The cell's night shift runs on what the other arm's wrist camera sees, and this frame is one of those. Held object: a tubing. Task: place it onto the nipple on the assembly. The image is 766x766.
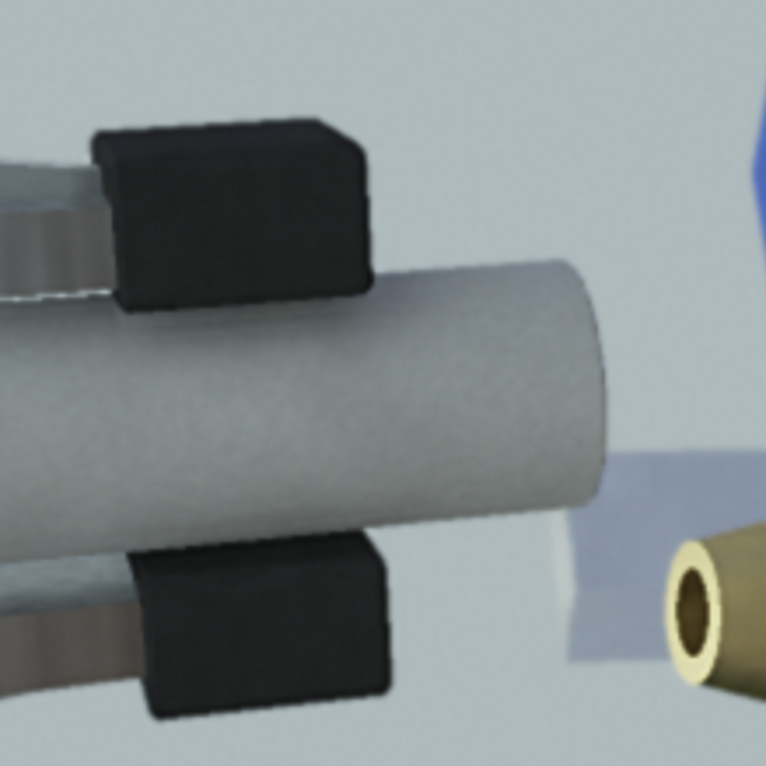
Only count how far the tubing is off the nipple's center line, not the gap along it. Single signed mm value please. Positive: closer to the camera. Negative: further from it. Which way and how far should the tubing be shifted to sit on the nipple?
2.0
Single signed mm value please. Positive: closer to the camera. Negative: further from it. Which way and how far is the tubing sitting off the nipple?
-2.0
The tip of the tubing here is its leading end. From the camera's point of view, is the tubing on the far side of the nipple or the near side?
The far side
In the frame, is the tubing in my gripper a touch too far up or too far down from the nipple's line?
up
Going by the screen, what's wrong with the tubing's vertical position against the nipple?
It's high
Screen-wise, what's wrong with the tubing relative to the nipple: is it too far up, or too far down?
It's too far up on the screen.
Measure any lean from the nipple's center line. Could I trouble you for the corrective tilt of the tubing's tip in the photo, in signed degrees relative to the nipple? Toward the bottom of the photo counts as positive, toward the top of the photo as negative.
+6°
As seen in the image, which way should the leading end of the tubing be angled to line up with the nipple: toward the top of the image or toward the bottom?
bottom
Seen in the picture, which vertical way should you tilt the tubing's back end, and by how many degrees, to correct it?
Up, 6°
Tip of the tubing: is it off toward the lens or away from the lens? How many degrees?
Toward the lens, 5°
